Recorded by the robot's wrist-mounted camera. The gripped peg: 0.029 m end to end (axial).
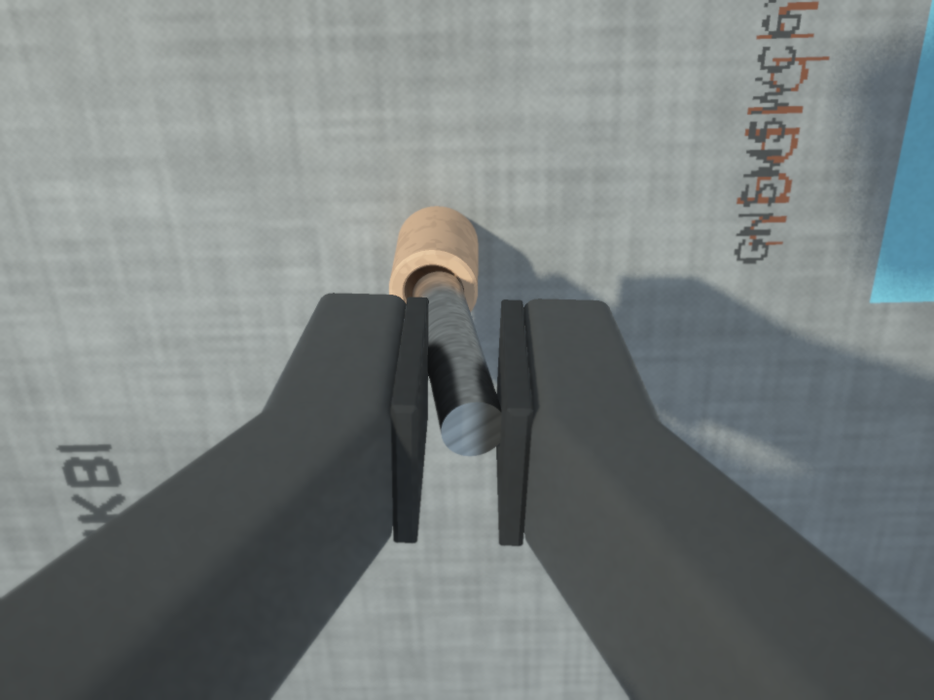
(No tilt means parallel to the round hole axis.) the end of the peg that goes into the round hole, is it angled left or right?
left
